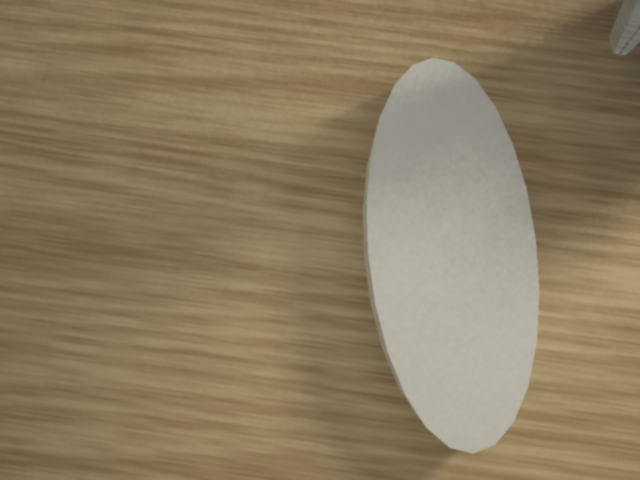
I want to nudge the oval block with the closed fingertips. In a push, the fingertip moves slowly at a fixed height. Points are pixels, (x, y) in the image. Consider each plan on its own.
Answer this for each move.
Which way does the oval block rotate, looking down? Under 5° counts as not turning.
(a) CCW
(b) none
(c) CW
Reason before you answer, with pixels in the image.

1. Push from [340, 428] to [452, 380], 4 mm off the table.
Center of mass: [446, 248]
Looking along the push, its line passes 61 mm right of the center of mass.
Pushing on the right turns it counterclockwise.
Answer: a

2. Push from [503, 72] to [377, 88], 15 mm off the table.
Center of mass: [446, 248]
Looking along the push, its line passes 83 mm right of the center of mass.
Pushing on the right turns it counterclockwise.
Answer: a

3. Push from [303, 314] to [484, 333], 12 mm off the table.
Center of mass: [446, 248]
Looking along the push, its line passes 39 mm right of the center of mass.
Pushing on the right turns it counterclockwise.
Answer: a

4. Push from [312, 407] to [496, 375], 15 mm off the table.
Center of mass: [446, 248]
Looking along the push, its line passes 62 mm right of the center of mass.
Pushing on the right turns it counterclockwise.
Answer: a
